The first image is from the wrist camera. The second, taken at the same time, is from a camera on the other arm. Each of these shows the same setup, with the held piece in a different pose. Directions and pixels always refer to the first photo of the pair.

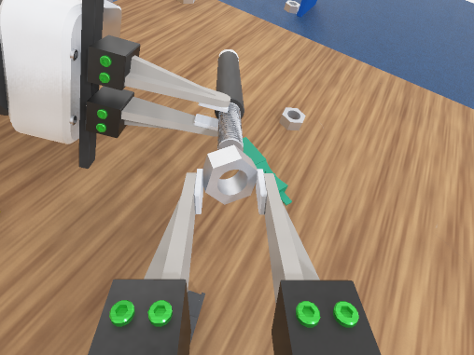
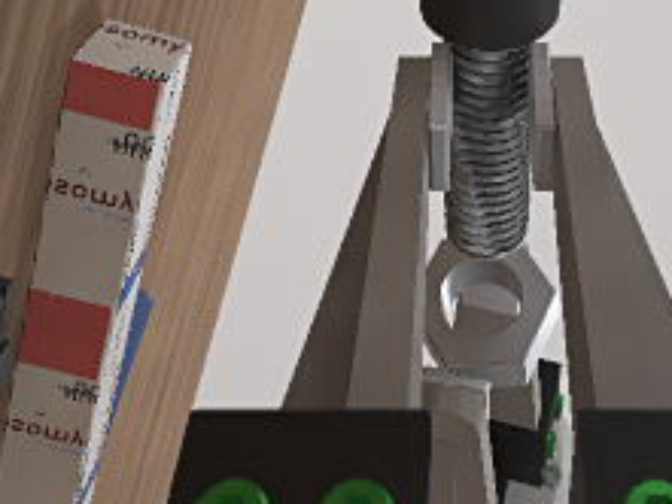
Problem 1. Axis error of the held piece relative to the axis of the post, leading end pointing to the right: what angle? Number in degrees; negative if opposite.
-15
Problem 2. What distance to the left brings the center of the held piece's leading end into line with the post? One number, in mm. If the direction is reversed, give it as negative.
-2.0
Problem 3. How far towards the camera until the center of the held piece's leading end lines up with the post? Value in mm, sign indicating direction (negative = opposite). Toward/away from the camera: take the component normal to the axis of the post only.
0.1
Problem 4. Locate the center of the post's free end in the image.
(230, 150)
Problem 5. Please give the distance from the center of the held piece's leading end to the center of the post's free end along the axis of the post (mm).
12.8 mm

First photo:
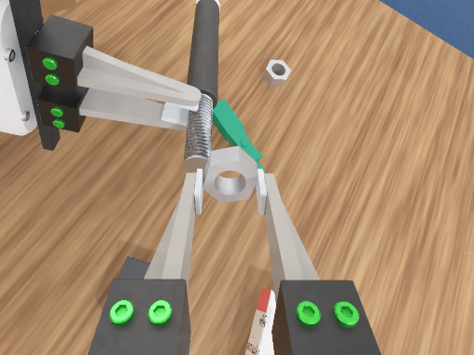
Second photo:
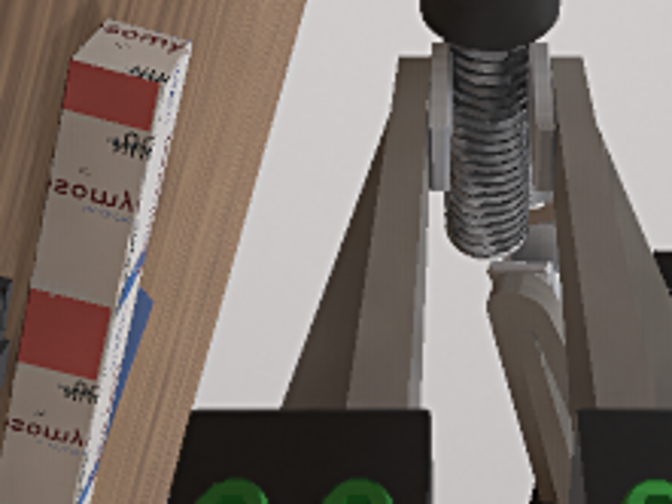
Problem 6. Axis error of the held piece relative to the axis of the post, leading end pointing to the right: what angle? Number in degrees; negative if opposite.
1
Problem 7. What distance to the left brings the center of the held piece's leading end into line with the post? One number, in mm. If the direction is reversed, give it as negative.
13.8
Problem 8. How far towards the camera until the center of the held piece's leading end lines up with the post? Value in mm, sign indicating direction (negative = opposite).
-4.3
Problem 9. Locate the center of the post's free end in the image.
(197, 164)
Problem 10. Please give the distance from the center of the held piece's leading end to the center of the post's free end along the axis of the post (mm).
3.5 mm

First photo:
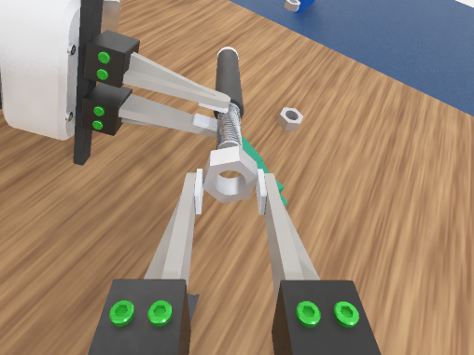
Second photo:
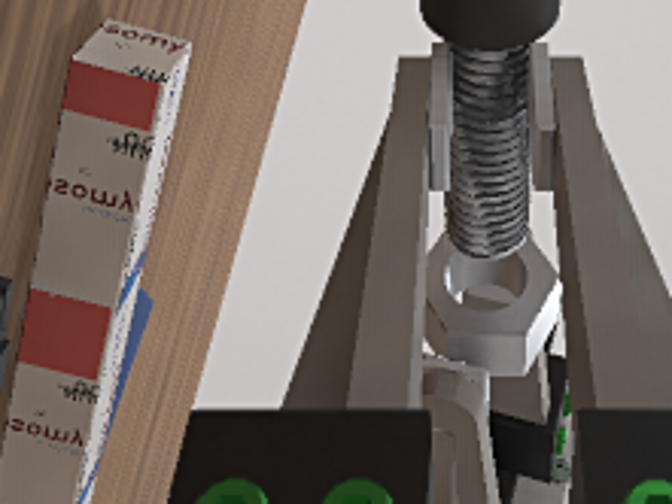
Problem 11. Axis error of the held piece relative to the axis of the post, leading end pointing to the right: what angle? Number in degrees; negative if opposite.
0
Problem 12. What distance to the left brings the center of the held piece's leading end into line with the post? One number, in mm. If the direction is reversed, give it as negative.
0.0
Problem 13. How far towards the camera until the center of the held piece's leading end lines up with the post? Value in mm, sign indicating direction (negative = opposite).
0.0
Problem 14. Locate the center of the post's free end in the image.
(229, 152)
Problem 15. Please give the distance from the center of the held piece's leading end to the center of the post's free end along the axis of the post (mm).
10.5 mm

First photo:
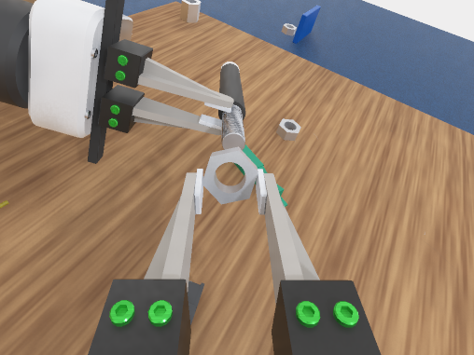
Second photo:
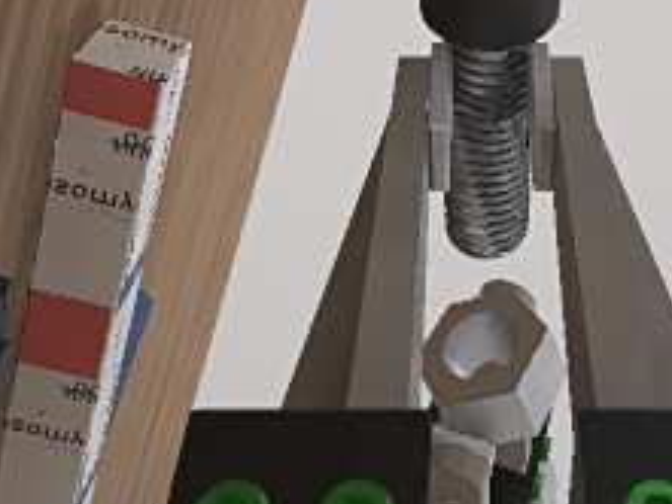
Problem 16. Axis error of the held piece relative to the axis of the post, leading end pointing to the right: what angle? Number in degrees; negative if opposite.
1
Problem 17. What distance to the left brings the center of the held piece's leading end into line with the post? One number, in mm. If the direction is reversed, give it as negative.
-1.9
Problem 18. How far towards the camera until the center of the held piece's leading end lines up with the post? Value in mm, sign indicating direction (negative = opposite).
0.1
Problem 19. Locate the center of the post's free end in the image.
(233, 143)
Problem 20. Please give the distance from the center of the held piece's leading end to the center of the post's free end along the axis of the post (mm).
24.6 mm

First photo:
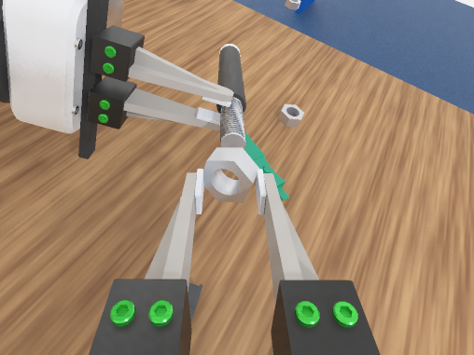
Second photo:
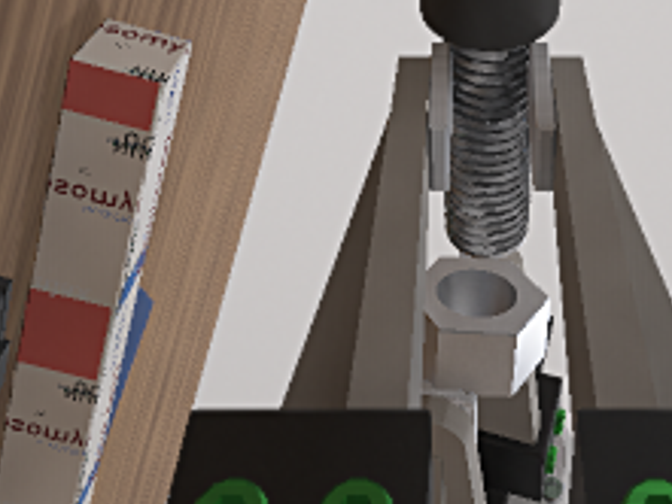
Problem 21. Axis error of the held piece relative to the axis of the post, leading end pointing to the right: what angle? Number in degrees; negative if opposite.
20
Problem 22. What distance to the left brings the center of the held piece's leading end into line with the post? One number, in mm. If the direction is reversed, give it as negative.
0.1
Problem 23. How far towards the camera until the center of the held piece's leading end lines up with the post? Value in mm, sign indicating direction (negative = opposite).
1.5
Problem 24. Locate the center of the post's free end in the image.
(232, 144)
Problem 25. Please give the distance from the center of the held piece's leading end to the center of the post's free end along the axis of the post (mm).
15.4 mm

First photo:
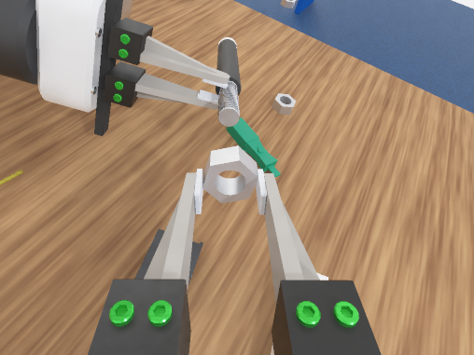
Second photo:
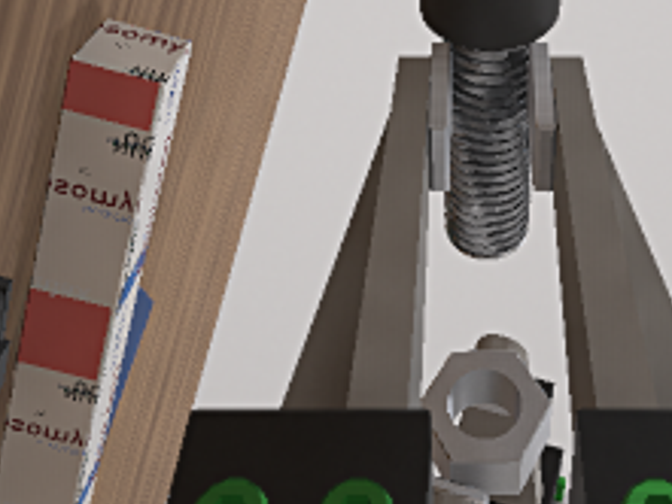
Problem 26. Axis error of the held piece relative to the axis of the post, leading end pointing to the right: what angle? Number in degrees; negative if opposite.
0
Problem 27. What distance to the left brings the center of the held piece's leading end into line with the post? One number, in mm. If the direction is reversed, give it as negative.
0.0
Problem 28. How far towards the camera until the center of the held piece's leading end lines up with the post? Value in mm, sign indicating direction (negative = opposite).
-0.1
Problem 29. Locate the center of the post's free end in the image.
(228, 117)
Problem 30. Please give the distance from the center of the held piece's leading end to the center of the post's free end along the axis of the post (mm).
43.6 mm
